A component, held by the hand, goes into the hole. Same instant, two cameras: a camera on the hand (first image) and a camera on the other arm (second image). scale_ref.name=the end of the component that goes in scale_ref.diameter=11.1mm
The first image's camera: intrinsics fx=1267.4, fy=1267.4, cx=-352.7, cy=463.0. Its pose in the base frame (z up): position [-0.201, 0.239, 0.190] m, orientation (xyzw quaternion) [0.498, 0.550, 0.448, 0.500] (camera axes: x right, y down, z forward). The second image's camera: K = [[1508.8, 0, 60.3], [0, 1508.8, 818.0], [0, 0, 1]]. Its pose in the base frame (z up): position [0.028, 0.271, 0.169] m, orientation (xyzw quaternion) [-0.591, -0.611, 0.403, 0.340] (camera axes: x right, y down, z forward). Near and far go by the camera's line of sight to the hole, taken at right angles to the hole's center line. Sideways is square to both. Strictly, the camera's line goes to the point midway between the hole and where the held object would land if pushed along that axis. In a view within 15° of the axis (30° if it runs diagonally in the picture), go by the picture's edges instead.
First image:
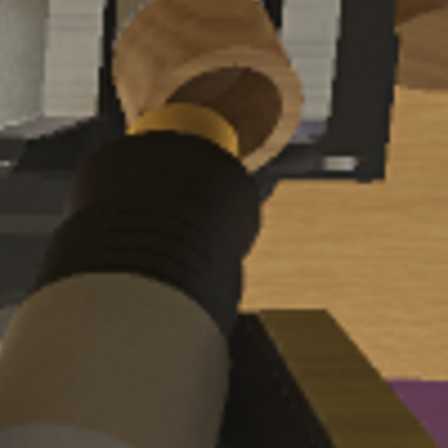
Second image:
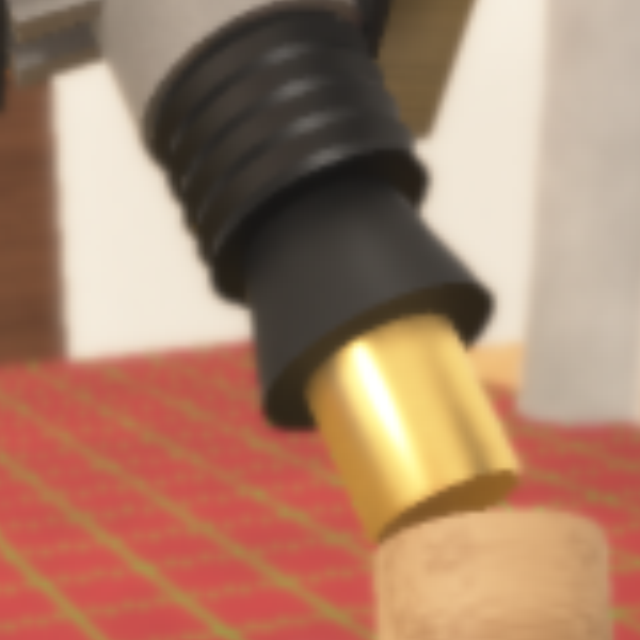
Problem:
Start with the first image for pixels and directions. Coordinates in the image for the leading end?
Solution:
(179,151)

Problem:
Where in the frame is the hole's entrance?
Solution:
(217,120)

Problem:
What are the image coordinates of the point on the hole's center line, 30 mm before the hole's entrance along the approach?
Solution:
(296,315)

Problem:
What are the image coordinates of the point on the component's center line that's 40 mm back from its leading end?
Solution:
(102,396)

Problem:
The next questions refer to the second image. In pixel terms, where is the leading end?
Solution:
(446,511)

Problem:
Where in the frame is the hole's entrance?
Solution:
(487,550)

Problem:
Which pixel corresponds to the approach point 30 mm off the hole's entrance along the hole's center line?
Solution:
(464,167)

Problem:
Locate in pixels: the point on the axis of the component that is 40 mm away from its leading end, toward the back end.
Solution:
(231,43)

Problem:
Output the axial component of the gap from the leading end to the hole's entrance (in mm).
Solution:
2.0 mm

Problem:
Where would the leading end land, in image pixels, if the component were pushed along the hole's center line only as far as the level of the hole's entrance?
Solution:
(448,538)

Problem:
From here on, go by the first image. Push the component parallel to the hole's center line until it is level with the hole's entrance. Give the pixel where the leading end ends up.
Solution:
(175,140)

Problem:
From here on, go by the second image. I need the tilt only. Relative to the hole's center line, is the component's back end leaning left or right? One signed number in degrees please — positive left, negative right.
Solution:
+20

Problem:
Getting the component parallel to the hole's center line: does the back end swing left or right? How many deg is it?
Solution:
Right, 20 deg

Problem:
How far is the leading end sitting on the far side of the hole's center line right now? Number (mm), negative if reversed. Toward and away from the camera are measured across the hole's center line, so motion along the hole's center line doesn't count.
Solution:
-3.3

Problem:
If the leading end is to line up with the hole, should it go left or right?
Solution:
Right

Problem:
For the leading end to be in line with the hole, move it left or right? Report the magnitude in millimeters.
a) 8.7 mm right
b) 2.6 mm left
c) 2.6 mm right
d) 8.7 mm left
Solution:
c

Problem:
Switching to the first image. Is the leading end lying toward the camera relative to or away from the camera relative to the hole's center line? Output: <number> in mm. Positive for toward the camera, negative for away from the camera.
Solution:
-0.3
